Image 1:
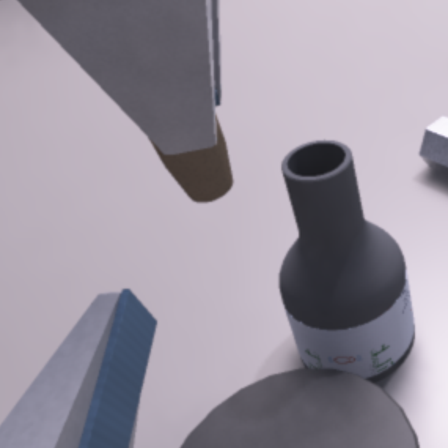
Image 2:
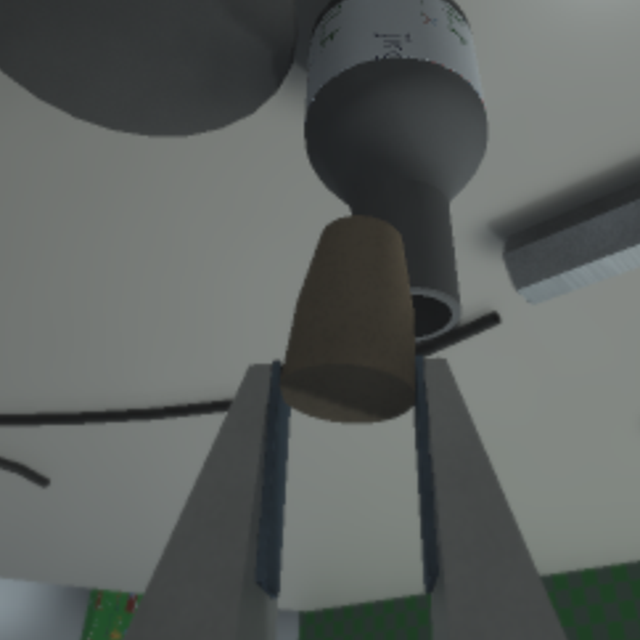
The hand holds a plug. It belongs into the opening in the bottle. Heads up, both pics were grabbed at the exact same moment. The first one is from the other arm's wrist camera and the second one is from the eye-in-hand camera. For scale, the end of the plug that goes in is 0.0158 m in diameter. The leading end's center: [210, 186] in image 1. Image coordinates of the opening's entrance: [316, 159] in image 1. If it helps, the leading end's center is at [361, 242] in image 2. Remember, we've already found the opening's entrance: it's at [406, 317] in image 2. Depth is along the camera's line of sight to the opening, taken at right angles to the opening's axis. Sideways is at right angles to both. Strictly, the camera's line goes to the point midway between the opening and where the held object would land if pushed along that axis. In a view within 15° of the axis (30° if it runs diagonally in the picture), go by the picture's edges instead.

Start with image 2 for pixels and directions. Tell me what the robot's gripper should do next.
Tilt the plug's tail end 5° right and 3° away from the camera, pivoting on its leading end. Move the plug 7 mm right and 28 mm away from the camera. Then slide it straight in.

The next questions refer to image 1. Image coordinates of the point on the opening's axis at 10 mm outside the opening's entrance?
[309, 129]

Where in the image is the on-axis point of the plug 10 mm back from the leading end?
[197, 158]

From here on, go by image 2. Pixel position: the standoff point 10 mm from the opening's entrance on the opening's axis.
[409, 369]

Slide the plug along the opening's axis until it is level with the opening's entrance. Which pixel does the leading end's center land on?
[361, 226]

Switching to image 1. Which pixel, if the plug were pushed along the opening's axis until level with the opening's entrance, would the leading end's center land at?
[213, 195]

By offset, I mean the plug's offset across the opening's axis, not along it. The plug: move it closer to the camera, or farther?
Farther

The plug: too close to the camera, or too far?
Too close
